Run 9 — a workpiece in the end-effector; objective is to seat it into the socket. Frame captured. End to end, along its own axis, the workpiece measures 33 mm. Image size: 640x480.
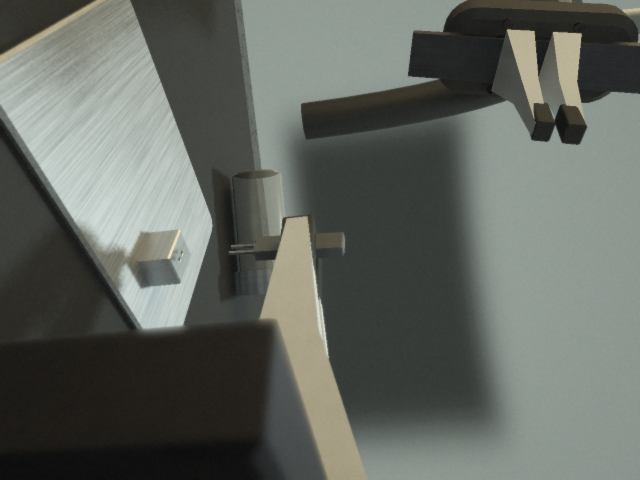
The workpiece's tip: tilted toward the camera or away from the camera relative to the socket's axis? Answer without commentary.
Away
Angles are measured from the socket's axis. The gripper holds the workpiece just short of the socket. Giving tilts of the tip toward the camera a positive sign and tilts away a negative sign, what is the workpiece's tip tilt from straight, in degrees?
-6°
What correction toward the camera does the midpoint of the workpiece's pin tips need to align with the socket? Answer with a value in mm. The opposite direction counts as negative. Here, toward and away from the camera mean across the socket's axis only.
5.5
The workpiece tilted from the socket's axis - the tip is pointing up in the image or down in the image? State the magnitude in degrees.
Up, 3°
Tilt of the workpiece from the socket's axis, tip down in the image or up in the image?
Up
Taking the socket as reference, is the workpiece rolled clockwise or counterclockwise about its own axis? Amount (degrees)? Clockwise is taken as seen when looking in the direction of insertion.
Hard to tell from this view: probably between 22° clockwise and 18° counterclockwise. A closer look or another angle would help.
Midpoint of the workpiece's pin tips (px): (230, 249)
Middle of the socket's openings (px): (180, 256)
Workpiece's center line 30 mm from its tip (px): (334, 244)
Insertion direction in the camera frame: [-0.99, 0.10, 0.09]
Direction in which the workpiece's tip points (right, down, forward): [-0.98, 0.05, 0.18]
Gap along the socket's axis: 12.3 mm
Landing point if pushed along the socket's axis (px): (188, 254)
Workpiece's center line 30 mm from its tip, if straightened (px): (335, 239)
